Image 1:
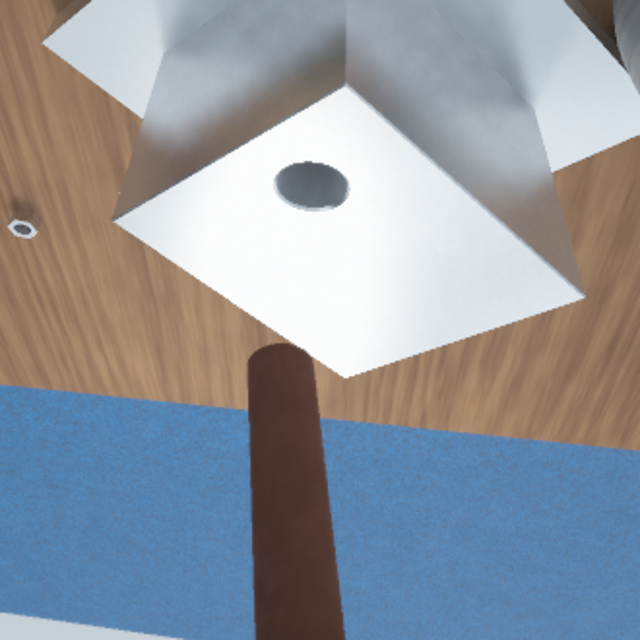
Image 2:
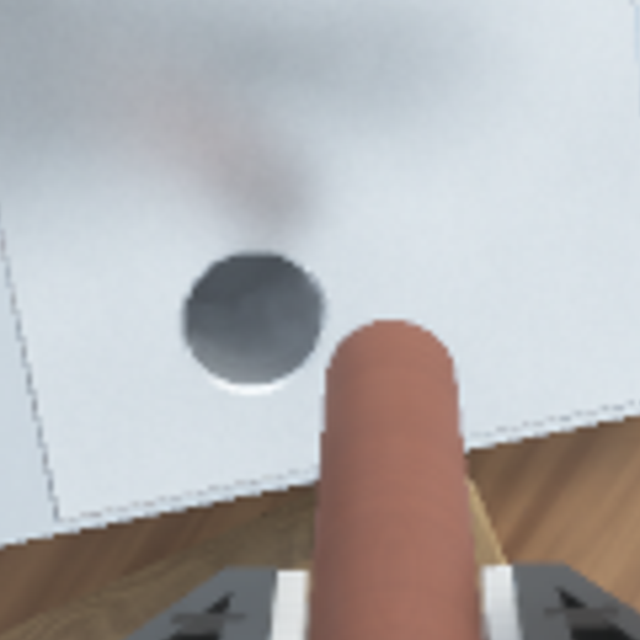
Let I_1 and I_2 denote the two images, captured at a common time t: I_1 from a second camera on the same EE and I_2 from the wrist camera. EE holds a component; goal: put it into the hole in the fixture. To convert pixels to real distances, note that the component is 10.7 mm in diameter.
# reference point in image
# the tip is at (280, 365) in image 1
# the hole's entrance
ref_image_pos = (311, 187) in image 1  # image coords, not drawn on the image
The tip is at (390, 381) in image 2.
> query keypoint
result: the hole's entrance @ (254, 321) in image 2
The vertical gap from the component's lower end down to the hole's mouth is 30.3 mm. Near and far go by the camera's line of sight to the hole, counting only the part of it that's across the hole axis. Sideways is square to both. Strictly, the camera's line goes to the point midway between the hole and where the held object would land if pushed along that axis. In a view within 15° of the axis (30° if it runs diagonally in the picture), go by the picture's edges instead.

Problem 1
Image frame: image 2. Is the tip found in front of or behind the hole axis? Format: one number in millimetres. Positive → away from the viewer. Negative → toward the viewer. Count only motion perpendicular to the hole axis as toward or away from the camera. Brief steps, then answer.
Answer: Image 2: tip at (390, 381), hole at (254, 321)
Image 1: tip at (280, 365), hole at (311, 187)
Let g be the gap along the axis, d the offset away from image 2's camera, and s the offset to the right in image 2
s ≈ 7.9 mm
In image 2 it looks 9.2 mm out along the axis: 0.33 g + 0.94 d - 0.06 s = 9.2
In image 1 it looks 28.0 mm out along the axis: 0.78 g - 0.29 d + 0.56 s = 28.0
Solving: g = 30.1 mm, d = -0.3 mm
=> -0.3
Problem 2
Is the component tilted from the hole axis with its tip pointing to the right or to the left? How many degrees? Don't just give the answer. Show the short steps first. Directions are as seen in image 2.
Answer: Tip at (390, 381)
30 mm back along its center line: (393, 541)
If it were straight, that would be at (482, 523)
The difference has a component of 85.9 px to the left
At about 14.84 px/mm, that's 85.9 / 14.84 = 5.8 mm
Its rear end leans asin(5.8 / 30) = 11° that way, so its tip points to the right
=> Right, 11°
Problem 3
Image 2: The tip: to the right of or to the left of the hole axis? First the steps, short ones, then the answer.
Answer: Tip at (390, 381), hole at (254, 321)
Gap along the axis ≈ 30.3 mm
Pushed straight in, it lands at (325, 279)
Its miss has a component of 82.9 px to the right
Scale that way ≈ 10.5 px/mm
Offset = 82.9 / 10.5 = 7.9 mm
=> Right
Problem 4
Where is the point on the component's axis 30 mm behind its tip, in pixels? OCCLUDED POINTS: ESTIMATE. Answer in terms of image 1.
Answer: (296, 585)
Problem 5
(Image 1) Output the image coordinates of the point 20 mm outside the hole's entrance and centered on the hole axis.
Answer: (306, 284)
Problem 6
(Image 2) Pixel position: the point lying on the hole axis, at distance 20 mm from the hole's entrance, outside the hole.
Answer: (287, 389)
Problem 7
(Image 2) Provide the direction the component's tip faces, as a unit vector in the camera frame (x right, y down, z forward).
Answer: [0.00, -0.32, 0.95]
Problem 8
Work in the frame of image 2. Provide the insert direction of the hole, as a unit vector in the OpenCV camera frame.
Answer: [-0.20, -0.28, 0.94]
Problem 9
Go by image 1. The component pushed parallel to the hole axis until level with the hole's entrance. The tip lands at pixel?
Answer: (292, 209)
